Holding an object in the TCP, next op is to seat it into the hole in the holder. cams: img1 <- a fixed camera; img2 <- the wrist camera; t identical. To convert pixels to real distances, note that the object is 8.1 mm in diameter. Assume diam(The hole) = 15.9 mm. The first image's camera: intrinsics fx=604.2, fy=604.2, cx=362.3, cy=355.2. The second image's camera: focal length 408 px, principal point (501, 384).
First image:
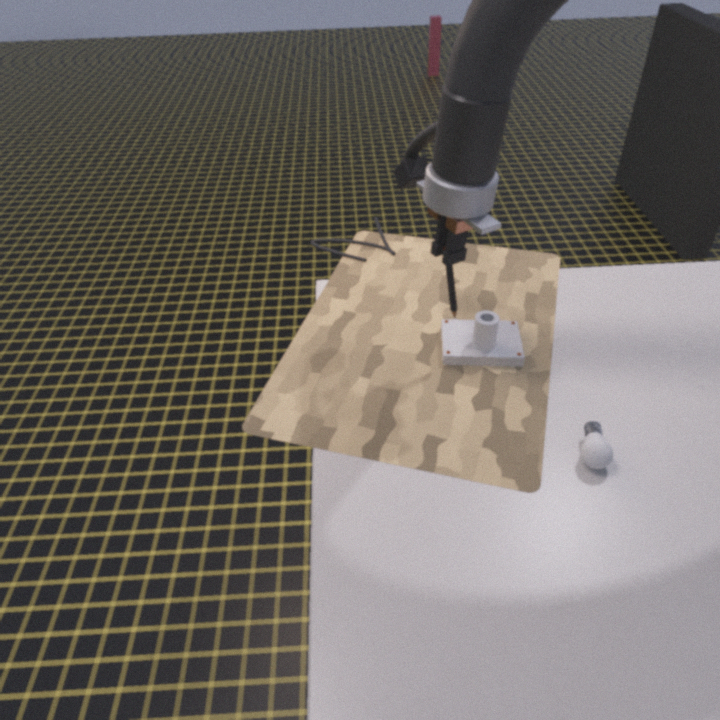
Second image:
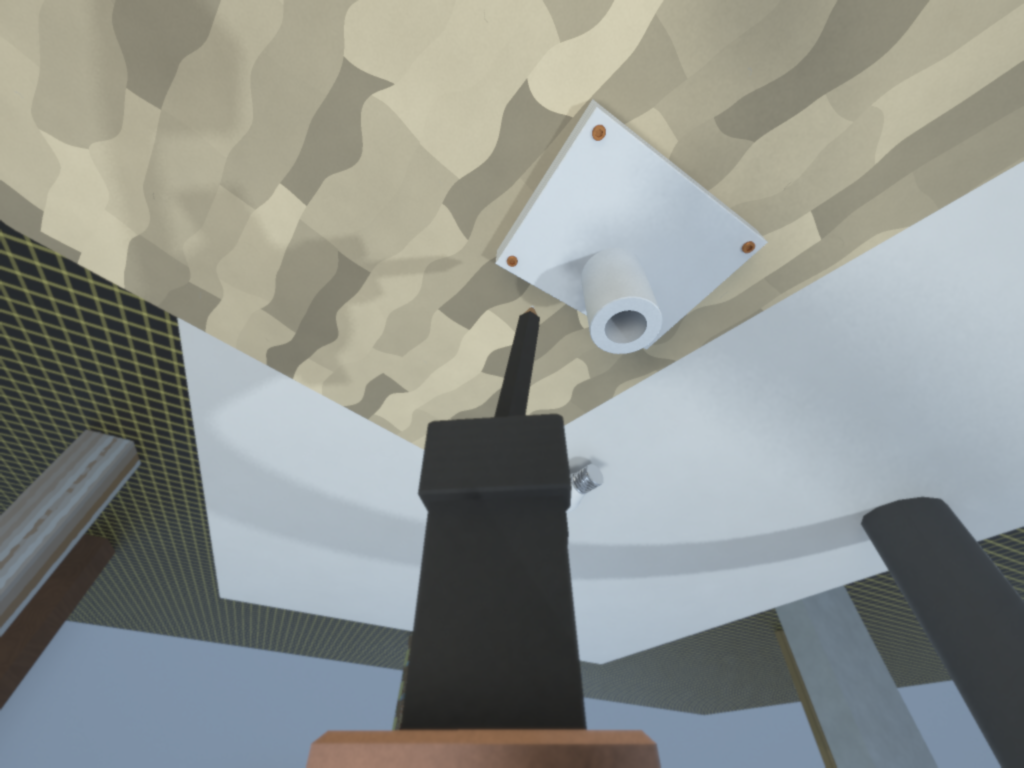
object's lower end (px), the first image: (455, 319)
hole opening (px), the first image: (487, 317)
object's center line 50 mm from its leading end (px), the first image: (450, 280)
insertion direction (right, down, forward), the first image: [0.03, 0.76, 0.65]
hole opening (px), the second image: (625, 327)
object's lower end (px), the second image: (532, 306)
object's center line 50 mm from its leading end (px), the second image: (516, 386)
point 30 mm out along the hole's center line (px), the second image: (640, 381)
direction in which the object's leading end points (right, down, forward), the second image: [0.14, -0.58, 0.80]
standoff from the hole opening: 3.6 mm
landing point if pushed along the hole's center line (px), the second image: (532, 301)
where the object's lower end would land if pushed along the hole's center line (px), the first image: (454, 321)
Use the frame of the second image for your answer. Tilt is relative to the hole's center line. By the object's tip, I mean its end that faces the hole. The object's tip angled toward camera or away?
away
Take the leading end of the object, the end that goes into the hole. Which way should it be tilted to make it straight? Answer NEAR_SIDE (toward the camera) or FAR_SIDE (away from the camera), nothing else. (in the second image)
NEAR_SIDE
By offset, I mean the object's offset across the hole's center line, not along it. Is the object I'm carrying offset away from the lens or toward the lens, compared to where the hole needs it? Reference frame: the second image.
It's offset toward the lens.
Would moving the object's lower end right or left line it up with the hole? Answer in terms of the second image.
right
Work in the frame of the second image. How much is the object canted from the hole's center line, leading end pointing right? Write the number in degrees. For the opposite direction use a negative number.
3
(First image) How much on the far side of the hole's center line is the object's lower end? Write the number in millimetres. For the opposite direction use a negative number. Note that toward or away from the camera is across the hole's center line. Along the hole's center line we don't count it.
-14.3
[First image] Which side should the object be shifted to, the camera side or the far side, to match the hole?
The far side, 14.3 mm.
